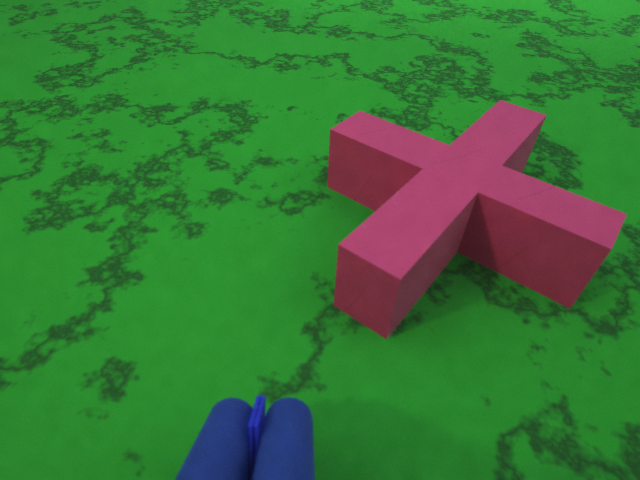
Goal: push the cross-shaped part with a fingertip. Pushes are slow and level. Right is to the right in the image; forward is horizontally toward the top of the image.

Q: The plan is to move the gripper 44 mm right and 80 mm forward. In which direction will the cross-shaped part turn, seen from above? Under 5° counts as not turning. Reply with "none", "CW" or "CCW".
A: CW

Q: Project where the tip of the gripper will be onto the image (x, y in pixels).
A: (404, 219)

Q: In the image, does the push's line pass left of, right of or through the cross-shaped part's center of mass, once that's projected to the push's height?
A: Left of it

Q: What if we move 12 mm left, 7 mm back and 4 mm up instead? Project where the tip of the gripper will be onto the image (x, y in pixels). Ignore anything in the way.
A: (201, 471)
